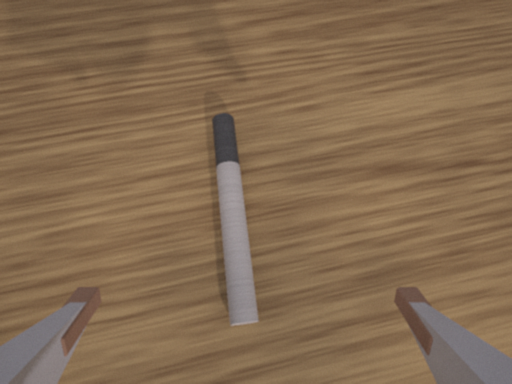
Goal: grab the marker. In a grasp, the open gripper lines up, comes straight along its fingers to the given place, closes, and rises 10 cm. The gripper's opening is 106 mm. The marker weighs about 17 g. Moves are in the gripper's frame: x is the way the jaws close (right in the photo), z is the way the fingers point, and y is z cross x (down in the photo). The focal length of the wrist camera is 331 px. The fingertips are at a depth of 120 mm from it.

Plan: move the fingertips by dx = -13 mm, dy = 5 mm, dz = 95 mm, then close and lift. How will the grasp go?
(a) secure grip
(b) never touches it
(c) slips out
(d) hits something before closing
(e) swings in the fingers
a

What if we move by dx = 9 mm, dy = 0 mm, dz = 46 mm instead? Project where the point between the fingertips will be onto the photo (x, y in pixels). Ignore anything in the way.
(267, 234)

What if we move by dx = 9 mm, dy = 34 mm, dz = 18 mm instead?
(268, 331)

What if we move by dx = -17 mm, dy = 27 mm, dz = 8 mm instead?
(207, 335)

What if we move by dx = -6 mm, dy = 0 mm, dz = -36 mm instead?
(226, 381)

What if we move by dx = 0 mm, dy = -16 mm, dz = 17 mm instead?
(249, 231)

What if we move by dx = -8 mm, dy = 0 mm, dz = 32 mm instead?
(231, 249)
